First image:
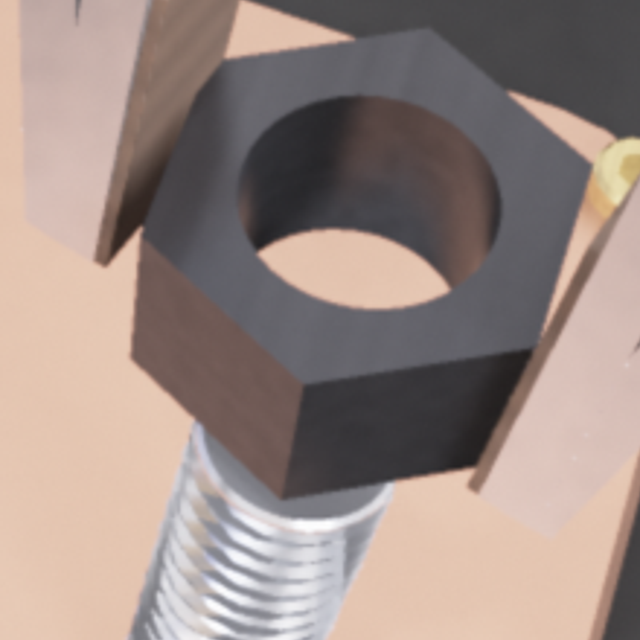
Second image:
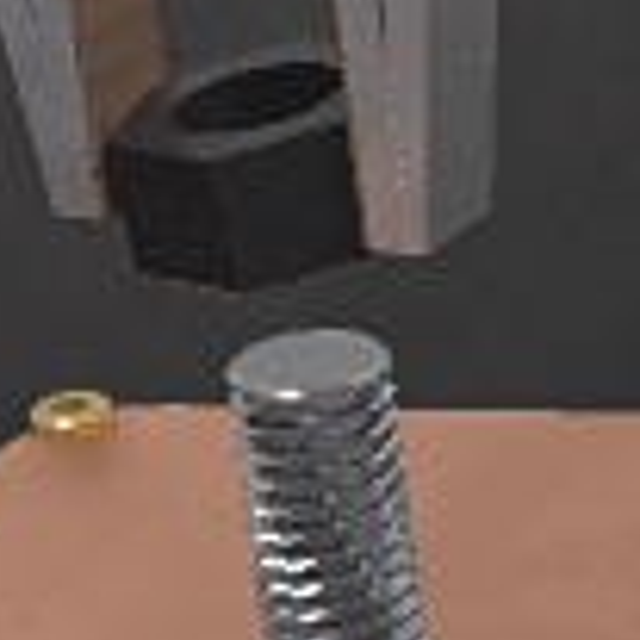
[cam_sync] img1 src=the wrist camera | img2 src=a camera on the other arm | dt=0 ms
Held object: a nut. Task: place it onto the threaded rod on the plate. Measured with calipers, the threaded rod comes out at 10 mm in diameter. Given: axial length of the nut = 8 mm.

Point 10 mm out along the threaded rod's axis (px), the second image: [285, 199]
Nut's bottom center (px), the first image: [341, 329]
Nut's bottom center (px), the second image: [290, 231]
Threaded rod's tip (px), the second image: [307, 359]
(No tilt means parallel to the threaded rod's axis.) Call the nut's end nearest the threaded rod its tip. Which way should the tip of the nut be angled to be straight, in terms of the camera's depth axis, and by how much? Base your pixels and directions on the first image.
Toward the camera, 3°
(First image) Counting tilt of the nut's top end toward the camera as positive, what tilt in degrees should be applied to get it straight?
-3°
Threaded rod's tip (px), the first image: [300, 437]
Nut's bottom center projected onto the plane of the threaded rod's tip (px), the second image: [307, 359]
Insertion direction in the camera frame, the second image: [0.14, 0.97, 0.21]
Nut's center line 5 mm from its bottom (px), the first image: [357, 255]
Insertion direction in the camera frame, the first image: [-0.12, 0.43, 0.90]
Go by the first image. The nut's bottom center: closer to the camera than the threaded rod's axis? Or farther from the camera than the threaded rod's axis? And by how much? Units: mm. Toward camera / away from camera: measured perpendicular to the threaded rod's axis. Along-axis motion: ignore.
0 mm
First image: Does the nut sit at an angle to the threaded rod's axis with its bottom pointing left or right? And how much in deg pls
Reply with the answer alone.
5° right
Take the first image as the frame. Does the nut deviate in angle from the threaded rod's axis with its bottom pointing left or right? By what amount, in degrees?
5° right
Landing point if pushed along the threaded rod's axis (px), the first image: [300, 437]
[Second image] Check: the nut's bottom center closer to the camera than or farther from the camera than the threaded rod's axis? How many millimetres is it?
0 mm
